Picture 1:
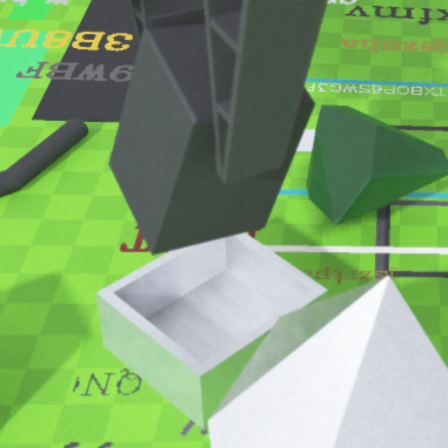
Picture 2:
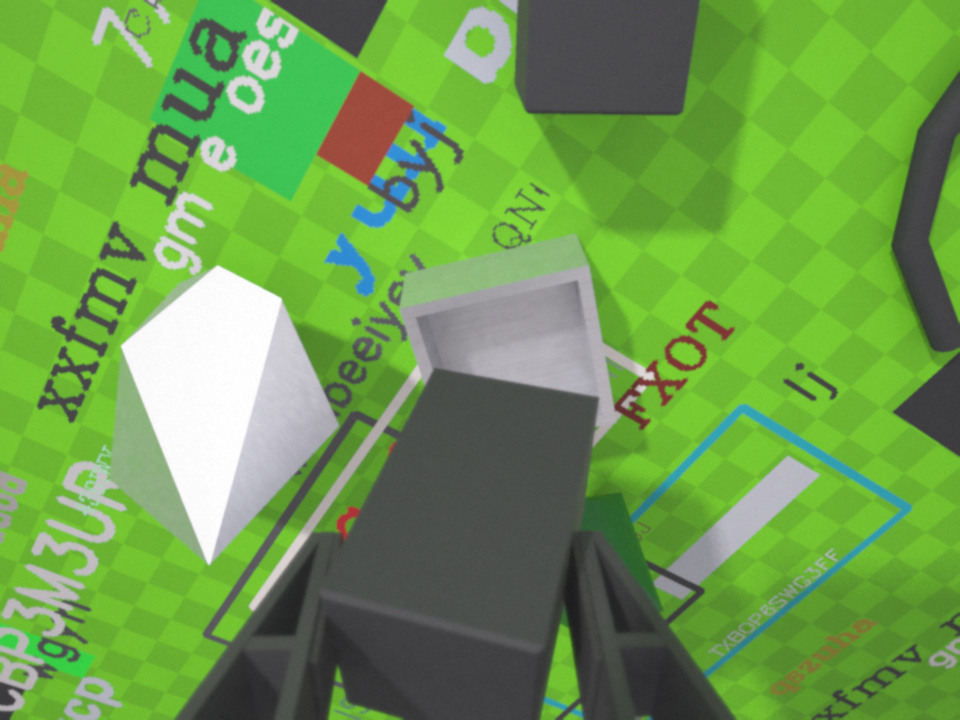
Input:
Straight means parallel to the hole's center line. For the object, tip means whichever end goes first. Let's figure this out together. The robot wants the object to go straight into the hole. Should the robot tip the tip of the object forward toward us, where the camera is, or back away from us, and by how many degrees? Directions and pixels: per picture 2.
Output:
Back away from us, 7 degrees.
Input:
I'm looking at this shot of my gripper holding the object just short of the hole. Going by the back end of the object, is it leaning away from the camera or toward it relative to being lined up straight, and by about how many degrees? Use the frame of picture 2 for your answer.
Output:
Away from the camera, 7°
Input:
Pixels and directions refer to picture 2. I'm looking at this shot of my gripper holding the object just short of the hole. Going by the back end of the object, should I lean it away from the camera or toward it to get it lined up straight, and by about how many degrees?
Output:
Toward the camera, 7°
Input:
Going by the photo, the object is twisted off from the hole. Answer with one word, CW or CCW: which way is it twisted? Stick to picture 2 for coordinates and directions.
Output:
CW
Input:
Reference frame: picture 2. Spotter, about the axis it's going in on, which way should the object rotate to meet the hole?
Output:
Counterclockwise
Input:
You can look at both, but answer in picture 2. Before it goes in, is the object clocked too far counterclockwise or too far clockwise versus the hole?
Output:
clockwise
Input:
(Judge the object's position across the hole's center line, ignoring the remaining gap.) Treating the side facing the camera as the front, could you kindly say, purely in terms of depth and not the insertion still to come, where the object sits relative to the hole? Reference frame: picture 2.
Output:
In front of it
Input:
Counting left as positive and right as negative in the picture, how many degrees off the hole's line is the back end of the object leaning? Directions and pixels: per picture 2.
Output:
18°
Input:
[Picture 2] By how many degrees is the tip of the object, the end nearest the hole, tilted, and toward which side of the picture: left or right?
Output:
18° to the right
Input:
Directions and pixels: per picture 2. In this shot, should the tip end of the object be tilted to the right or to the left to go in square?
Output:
It should be tilted to the left.
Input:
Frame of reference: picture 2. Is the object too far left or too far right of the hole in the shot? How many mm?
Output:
Left, 1.5 mm
